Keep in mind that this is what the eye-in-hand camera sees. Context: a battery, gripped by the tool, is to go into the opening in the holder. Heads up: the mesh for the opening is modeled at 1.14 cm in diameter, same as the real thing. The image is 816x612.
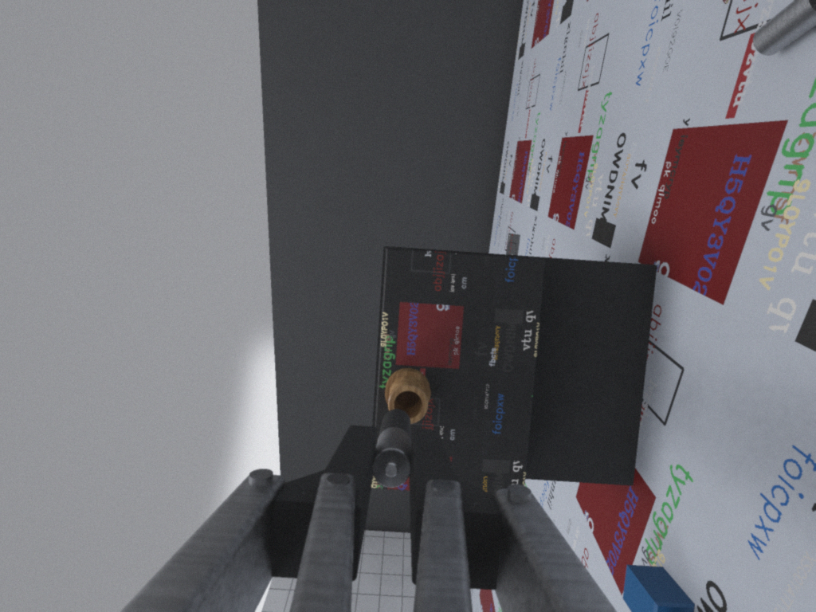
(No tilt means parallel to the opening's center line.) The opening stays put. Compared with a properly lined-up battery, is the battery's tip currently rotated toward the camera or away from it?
The tip is rotated 4° away from the camera.

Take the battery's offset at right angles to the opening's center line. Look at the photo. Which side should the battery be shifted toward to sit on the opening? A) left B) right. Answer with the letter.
B

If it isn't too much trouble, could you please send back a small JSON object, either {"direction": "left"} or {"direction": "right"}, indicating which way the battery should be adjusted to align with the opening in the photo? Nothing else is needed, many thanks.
{"direction": "right"}

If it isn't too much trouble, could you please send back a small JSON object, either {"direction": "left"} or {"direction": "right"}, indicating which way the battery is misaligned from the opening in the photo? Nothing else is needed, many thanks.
{"direction": "left"}

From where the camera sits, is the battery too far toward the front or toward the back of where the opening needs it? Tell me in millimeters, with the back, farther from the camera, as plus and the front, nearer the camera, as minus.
+3.0 mm

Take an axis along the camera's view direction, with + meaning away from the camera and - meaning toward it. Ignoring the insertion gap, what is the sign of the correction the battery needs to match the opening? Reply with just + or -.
-
